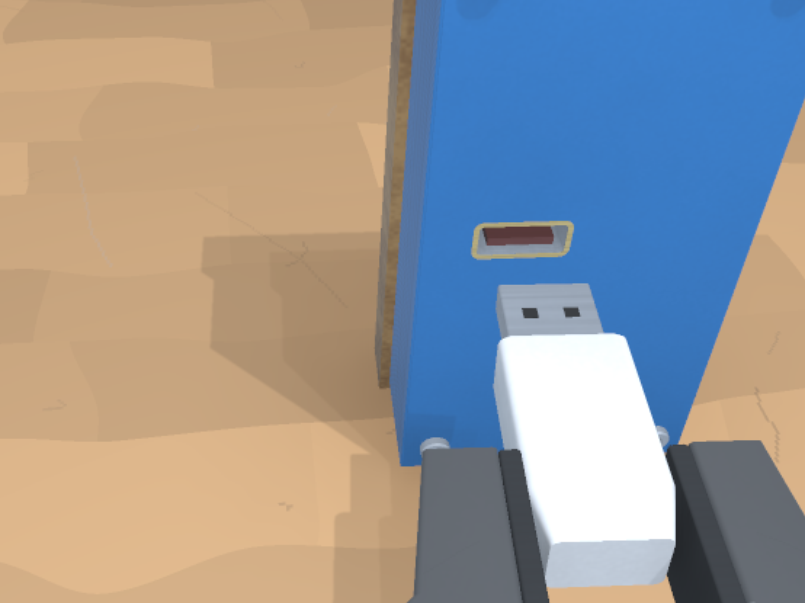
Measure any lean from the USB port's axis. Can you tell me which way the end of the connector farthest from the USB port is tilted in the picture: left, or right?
Left
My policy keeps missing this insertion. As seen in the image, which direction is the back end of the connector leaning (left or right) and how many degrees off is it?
Left, 2.0 degrees
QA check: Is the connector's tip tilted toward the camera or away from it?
The tip is tilted 3.7° away from the camera.
